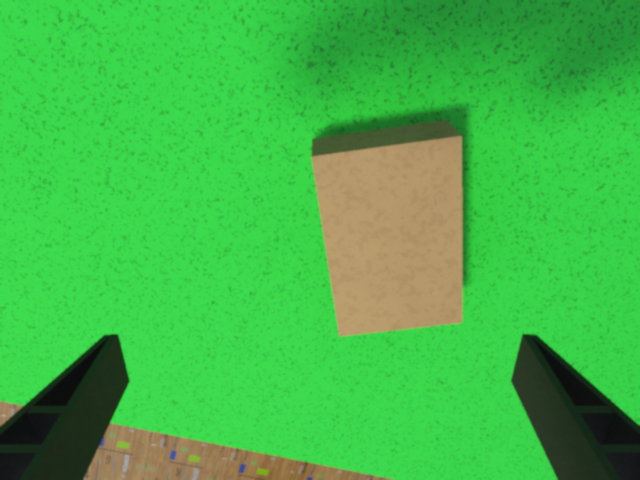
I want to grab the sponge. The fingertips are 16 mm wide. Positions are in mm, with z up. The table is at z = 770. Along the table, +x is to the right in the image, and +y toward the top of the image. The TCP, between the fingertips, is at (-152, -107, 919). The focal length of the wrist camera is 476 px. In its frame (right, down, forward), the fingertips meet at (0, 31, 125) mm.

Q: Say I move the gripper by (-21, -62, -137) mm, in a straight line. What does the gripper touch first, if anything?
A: The sponge
